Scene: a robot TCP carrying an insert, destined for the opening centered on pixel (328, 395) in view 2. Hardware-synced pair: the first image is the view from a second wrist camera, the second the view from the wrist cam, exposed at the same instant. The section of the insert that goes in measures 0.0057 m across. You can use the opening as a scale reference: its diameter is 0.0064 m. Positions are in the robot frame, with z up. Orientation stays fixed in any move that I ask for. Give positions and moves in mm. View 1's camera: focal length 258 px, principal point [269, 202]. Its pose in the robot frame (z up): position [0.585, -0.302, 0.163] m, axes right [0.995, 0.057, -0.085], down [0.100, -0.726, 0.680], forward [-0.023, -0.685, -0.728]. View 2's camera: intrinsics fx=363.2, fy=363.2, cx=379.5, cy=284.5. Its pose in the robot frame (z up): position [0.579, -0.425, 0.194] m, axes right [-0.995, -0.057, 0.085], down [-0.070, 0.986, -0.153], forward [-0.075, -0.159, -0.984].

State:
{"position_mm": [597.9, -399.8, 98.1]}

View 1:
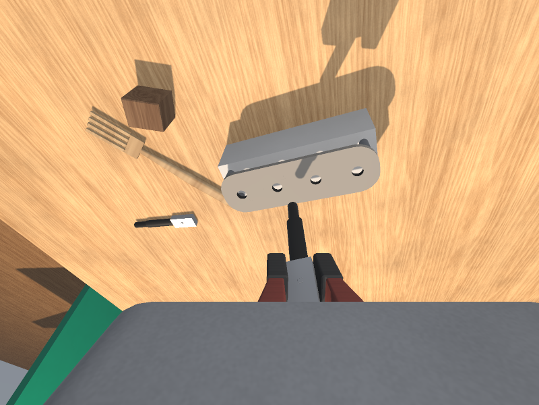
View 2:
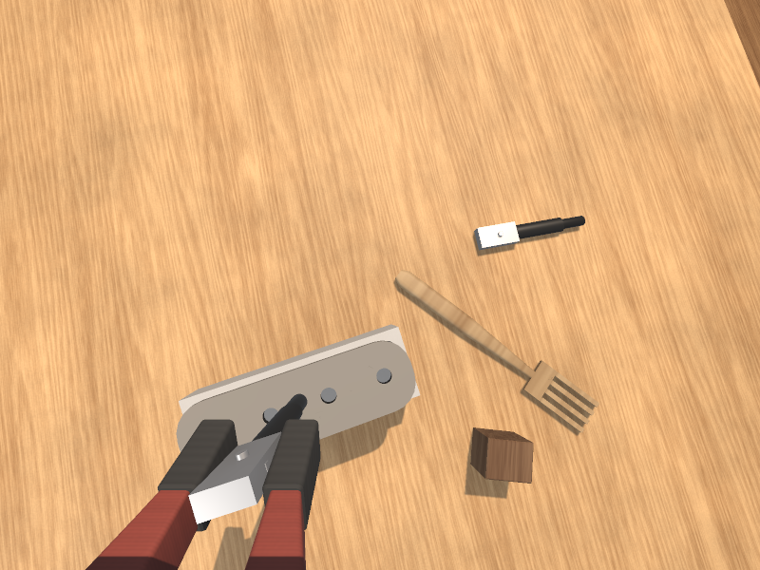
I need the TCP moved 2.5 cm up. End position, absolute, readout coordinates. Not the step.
[597.9, -399.8, 123.1]
